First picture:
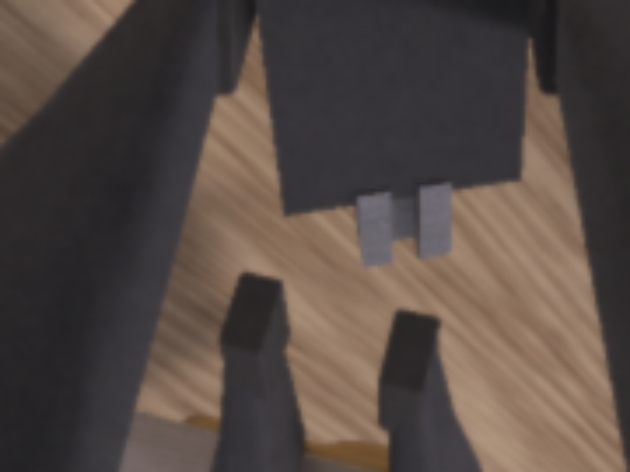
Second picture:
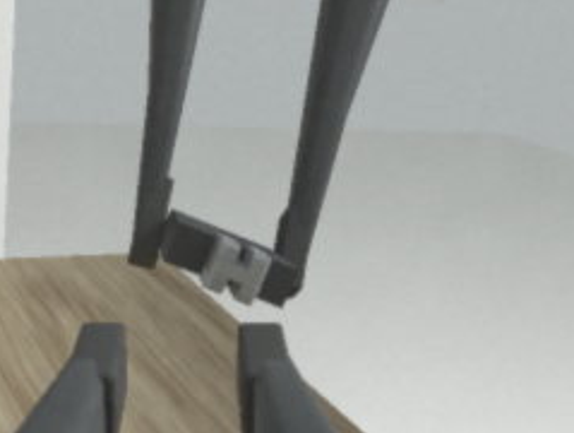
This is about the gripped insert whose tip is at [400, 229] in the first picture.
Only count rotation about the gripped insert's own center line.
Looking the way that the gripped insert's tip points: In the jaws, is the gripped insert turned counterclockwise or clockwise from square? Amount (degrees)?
10° counterclockwise
